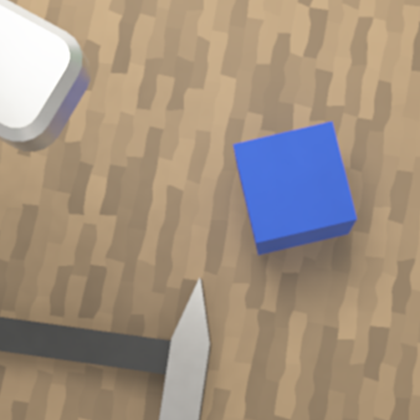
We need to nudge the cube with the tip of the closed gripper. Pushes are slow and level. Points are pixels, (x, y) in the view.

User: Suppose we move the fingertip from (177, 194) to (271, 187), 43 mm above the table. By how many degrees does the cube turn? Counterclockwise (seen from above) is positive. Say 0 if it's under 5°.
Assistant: 0
